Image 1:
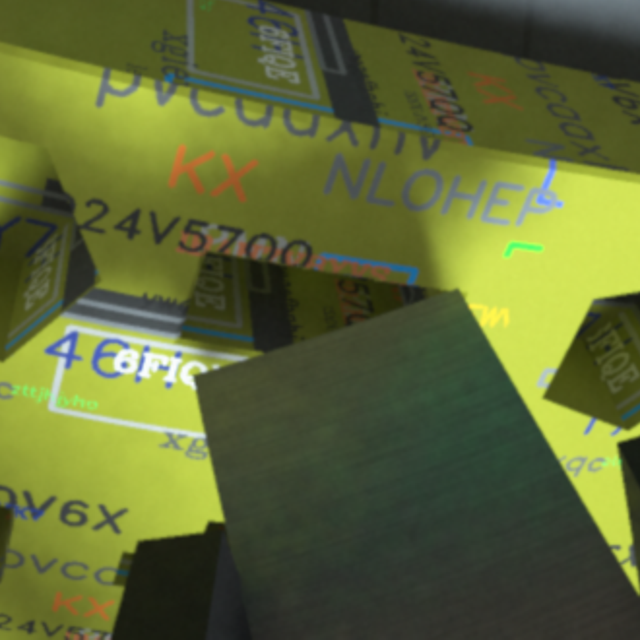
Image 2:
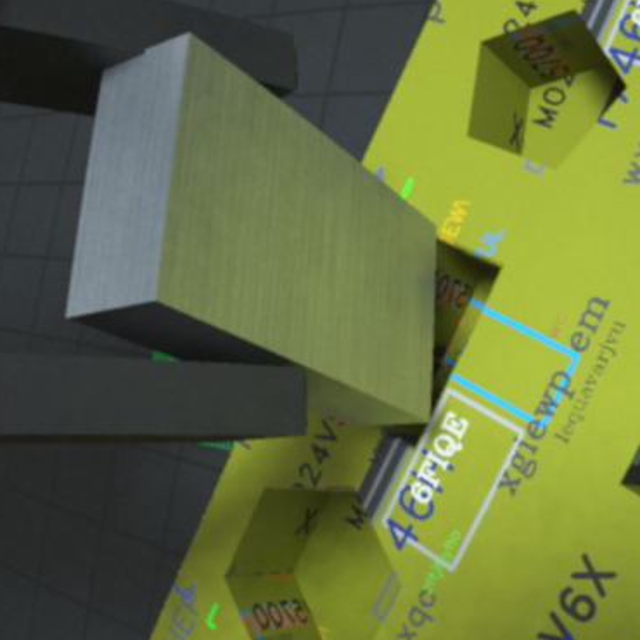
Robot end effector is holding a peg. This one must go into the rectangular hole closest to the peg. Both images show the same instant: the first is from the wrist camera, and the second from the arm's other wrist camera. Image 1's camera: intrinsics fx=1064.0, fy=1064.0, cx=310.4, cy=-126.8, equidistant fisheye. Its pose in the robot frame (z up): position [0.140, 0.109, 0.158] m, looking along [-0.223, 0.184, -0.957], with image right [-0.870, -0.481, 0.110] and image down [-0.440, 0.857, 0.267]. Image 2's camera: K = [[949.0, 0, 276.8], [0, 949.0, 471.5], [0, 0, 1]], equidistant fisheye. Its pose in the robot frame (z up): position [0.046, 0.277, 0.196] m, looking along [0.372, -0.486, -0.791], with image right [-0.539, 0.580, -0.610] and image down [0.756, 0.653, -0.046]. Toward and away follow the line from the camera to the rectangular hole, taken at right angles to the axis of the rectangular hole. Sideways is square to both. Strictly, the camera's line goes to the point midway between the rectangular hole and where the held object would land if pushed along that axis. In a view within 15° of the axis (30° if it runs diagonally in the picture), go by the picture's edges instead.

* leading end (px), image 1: [338, 372]
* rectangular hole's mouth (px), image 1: [321, 320]
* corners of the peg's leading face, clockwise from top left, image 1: [192, 375], [458, 287], [474, 364], [224, 447]
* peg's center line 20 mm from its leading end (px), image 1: [379, 476]
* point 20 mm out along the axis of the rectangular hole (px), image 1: [340, 415]
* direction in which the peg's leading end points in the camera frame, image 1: [-0.22, -0.27, 0.94]
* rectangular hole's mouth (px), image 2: [423, 340]
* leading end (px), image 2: [395, 325]
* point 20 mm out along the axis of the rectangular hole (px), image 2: [367, 321]
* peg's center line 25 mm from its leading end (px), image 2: [321, 281]
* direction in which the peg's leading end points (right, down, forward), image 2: [0.58, 0.16, 0.80]
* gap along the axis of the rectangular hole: 11 mm
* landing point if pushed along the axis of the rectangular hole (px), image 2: [425, 335]
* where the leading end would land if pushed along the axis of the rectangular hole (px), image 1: [328, 321]
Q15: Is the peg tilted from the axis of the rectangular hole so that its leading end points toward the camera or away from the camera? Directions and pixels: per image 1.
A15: toward
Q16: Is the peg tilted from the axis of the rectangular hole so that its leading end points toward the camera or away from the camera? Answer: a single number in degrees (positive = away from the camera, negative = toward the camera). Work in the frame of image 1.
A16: -2
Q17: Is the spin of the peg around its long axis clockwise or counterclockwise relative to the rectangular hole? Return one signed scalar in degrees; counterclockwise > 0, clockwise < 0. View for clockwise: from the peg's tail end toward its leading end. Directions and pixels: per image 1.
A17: 30
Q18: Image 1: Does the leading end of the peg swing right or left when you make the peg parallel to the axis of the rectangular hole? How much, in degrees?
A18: right, 7°
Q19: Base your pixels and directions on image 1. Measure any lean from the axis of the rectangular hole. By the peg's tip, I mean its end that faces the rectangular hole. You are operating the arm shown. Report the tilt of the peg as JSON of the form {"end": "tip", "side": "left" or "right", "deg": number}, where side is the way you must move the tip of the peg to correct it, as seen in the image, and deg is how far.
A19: {"end": "tip", "side": "right", "deg": 7}
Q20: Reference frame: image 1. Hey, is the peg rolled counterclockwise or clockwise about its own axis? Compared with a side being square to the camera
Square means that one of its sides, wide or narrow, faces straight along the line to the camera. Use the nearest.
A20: clockwise
